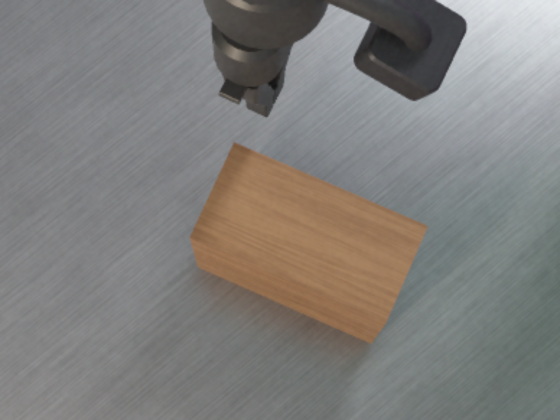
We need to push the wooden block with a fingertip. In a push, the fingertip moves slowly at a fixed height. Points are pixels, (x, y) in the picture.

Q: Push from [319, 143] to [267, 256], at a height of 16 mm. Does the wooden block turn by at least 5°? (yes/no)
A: yes
